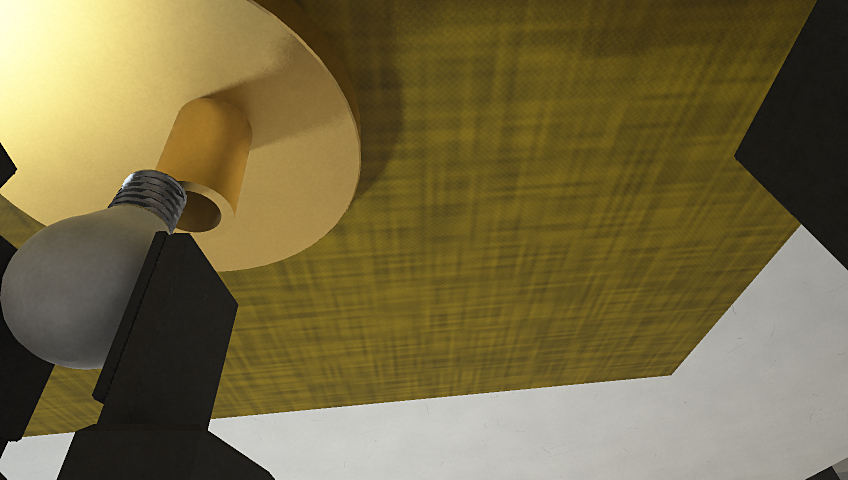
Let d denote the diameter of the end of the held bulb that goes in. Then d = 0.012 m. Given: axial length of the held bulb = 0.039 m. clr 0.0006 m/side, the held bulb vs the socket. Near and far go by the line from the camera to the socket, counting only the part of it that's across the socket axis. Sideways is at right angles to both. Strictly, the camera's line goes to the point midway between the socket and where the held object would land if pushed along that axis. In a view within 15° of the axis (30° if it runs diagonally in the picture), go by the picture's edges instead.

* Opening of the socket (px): (189, 212)
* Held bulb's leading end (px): (157, 191)
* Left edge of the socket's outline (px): (157, 202)
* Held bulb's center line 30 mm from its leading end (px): (93, 304)
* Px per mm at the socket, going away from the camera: 3.0
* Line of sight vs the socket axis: 48°
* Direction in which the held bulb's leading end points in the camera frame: [-0.07, -0.68, 0.73]
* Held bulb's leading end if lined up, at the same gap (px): (187, 218)
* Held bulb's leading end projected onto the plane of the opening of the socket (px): (159, 185)
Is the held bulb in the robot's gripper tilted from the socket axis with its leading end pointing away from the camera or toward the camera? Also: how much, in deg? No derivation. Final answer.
Away, 4°
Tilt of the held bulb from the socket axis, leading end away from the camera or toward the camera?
Away
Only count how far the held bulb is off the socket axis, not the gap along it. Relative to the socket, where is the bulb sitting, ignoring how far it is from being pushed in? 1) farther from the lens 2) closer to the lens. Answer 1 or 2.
2
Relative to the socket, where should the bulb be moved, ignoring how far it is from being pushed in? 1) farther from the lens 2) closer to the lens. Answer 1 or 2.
1
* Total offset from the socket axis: 8.9 mm
